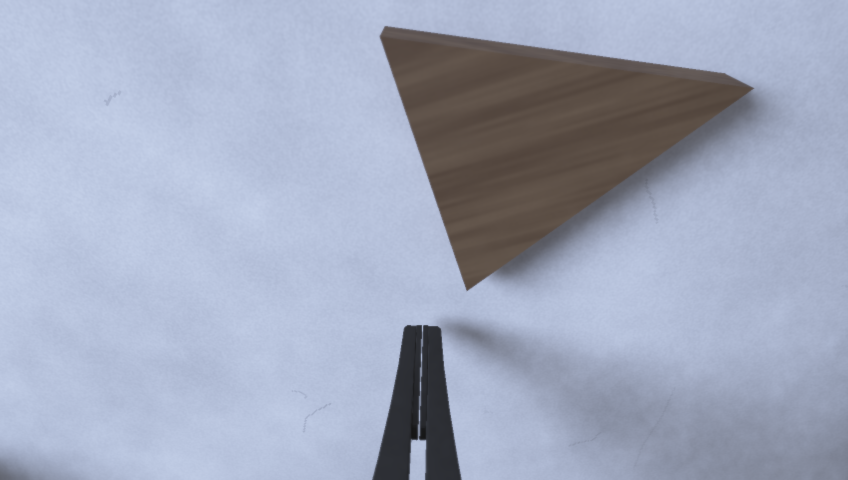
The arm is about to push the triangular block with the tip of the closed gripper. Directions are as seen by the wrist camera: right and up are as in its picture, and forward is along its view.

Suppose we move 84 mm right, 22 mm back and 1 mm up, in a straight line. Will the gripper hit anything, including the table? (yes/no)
no

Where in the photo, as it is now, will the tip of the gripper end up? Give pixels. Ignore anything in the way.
(792, 344)

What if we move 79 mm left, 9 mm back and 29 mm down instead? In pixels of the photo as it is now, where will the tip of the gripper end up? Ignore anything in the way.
(110, 451)
